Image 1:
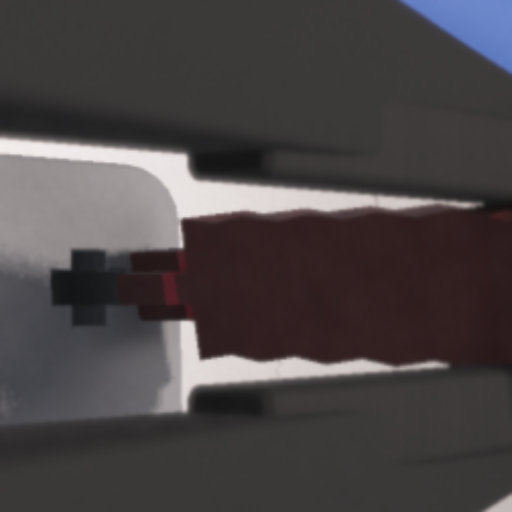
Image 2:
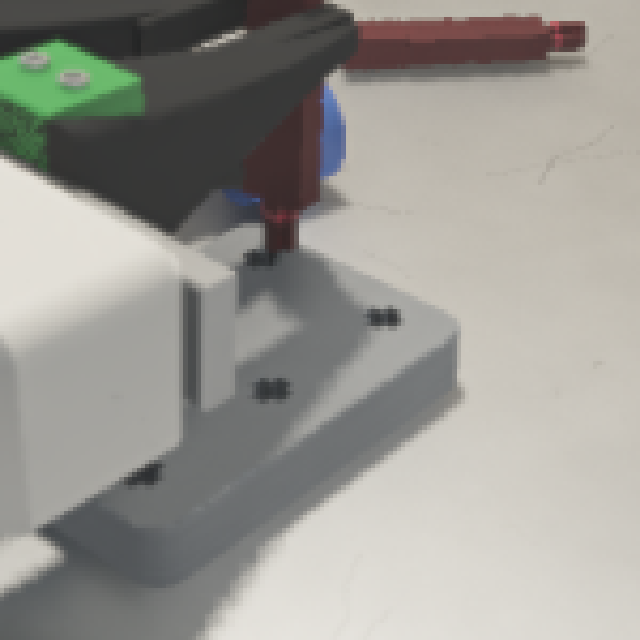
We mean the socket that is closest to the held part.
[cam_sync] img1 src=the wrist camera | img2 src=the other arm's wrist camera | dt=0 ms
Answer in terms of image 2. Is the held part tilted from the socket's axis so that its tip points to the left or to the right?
left

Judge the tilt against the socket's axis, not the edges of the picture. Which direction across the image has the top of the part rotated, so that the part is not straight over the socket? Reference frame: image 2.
Right

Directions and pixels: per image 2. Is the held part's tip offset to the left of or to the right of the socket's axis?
right

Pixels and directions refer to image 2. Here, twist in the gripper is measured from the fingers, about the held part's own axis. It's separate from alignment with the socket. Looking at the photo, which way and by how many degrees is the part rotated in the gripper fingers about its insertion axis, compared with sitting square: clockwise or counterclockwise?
counterclockwise, 9°

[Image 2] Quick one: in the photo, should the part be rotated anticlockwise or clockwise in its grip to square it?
It should be rotated clockwise in its grip.

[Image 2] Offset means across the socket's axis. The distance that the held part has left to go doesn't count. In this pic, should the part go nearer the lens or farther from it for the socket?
Nearer

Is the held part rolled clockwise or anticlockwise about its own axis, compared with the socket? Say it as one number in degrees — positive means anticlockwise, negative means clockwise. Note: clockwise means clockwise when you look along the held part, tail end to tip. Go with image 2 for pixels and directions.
9
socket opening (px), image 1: (90, 287)
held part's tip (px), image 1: (147, 284)
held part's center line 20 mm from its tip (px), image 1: (292, 284)
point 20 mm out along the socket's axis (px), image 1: (229, 281)
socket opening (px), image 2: (261, 258)
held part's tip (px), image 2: (279, 245)
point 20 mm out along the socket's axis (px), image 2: (258, 165)
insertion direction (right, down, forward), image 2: [-0.02, 0.81, 0.59]
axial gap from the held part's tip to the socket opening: 0.3 mm
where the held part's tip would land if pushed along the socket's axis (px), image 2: (279, 246)
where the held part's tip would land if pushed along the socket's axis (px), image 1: (145, 284)
